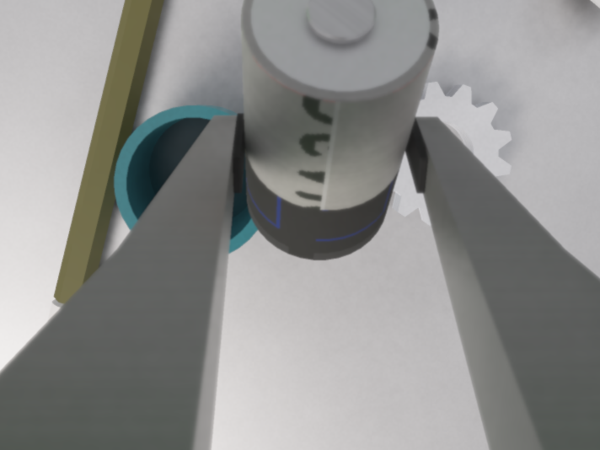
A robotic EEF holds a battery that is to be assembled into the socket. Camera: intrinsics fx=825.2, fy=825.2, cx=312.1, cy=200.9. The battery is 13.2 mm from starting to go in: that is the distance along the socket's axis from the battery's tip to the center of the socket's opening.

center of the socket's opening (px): (193, 184)
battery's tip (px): (317, 196)
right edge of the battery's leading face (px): (387, 195)
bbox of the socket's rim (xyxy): [126, 117, 260, 249]
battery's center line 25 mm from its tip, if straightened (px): (329, 214)
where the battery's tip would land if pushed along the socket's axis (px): (312, 188)
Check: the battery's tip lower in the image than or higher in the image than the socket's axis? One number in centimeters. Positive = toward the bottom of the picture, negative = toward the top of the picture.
0.10
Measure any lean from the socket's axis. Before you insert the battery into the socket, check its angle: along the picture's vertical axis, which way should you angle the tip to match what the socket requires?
Up
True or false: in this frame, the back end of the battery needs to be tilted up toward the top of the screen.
False
